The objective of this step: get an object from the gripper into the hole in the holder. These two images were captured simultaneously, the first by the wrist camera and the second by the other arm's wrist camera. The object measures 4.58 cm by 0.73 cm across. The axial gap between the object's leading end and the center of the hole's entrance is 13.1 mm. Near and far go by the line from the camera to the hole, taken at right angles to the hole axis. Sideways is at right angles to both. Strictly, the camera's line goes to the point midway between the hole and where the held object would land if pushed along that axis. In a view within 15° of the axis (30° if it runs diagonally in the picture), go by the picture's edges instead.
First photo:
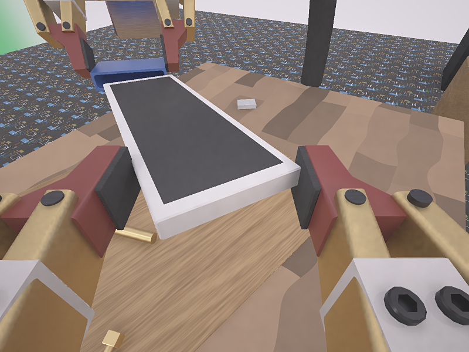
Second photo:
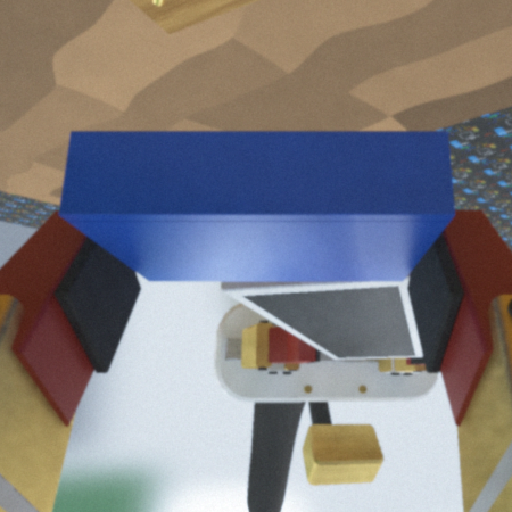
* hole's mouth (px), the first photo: x=131, y=79
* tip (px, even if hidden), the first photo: x=140, y=84
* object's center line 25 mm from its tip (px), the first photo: x=148, y=94
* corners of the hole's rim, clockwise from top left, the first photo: x=93, y=75, x=163, y=70, x=165, y=83, x=98, y=88
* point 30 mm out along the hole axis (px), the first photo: x=127, y=93
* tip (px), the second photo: x=311, y=270
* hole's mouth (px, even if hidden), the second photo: x=276, y=252
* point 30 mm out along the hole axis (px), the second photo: x=284, y=288
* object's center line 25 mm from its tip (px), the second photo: x=333, y=297
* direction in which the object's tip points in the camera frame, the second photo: [-0.25, -0.27, -0.93]
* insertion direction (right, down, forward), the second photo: [0.00, -0.24, -0.97]
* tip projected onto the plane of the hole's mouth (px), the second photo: x=312, y=252
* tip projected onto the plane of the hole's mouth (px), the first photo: x=141, y=78

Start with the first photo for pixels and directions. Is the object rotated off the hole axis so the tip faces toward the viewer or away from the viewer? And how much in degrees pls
8° away

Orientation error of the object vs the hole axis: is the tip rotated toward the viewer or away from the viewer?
away

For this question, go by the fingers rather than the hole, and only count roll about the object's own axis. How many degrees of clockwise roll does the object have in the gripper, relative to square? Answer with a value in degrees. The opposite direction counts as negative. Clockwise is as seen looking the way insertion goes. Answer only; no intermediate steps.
-1

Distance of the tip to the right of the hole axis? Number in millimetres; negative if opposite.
6.5

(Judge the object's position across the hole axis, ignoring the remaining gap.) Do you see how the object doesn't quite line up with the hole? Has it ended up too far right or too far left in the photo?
It's ended up too far right.

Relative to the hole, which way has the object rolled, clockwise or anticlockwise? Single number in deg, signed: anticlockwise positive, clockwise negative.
0

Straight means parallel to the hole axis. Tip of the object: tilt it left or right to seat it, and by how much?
Right by 12°

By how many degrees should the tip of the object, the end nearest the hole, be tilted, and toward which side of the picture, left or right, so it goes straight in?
12° to the right
